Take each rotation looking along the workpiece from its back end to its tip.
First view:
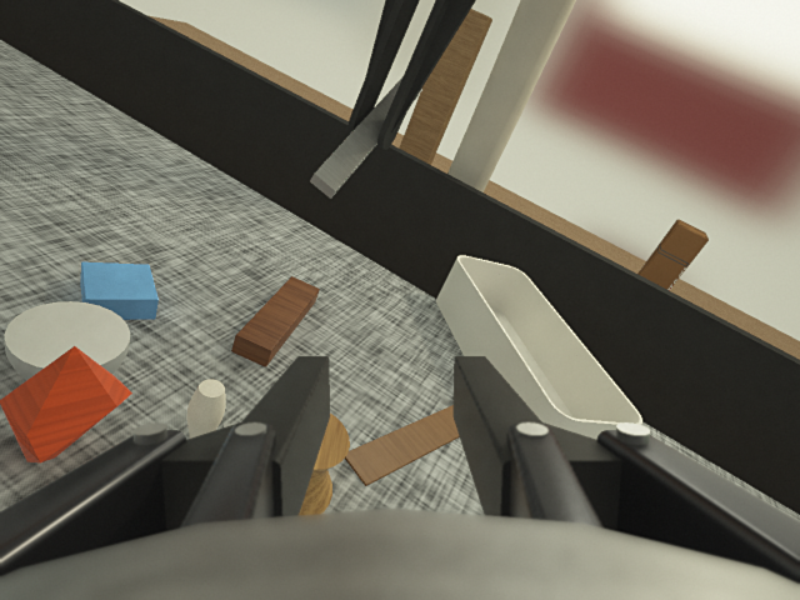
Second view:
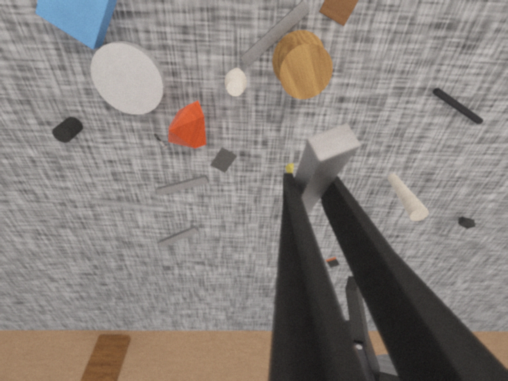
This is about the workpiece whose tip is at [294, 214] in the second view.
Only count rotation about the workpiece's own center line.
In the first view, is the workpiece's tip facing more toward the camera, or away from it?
toward

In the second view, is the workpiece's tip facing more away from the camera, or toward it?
away

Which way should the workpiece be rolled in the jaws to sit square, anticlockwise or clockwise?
clockwise
